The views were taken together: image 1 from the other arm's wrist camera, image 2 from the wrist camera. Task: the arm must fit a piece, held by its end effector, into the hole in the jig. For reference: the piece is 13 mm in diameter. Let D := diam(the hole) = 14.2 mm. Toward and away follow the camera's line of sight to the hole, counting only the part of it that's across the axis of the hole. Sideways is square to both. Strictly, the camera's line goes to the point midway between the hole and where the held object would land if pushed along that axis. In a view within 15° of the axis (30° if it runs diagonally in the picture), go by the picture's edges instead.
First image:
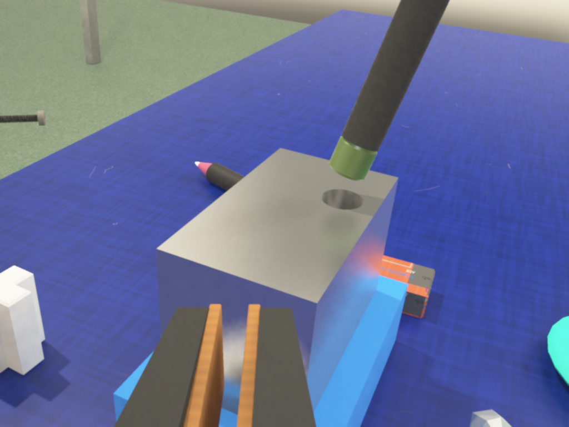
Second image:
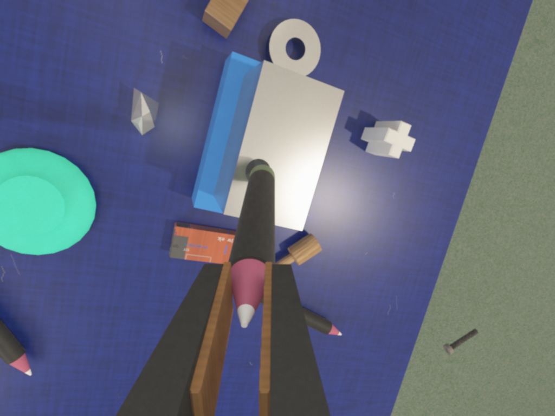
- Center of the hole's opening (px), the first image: (342, 199)
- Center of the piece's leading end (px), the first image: (346, 172)
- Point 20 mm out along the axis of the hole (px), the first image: (350, 144)
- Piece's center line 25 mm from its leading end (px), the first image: (378, 102)
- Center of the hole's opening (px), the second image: (258, 171)
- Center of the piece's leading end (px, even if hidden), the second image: (262, 176)
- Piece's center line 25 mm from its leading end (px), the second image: (260, 192)
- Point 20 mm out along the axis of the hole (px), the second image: (267, 177)
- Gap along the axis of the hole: 9 mm
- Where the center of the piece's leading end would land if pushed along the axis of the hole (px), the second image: (258, 173)
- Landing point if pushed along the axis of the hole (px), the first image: (342, 197)

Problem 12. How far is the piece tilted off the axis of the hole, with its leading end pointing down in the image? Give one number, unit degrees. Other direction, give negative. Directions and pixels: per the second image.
-15

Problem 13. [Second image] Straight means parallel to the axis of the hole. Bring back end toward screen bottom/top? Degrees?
Toward screen top, 15°

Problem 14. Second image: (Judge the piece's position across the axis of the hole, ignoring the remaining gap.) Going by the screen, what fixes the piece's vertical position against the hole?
Bring it higher

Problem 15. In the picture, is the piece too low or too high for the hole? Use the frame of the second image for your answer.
It's too low in the picture.

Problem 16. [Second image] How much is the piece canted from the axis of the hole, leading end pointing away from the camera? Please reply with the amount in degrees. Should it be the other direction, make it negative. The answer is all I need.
10

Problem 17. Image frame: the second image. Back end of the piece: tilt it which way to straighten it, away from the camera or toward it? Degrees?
Away from the camera, 10°
